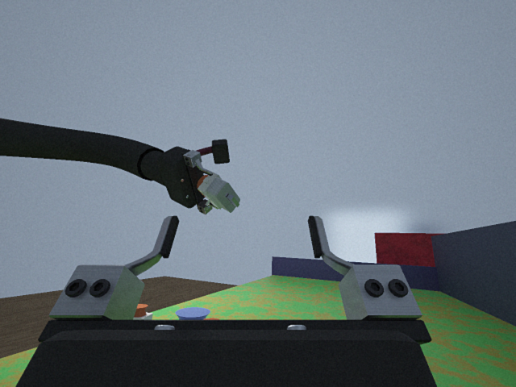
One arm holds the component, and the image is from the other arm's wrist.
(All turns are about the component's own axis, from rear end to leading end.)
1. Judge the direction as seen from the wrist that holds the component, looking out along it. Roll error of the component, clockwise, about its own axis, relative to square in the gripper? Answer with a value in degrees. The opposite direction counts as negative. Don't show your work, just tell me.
23
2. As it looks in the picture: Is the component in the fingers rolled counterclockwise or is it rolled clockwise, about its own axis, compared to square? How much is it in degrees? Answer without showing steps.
23° counterclockwise
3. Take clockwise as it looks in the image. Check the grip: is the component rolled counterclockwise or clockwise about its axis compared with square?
Counterclockwise
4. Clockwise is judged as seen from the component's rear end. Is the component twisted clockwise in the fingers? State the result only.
Yes
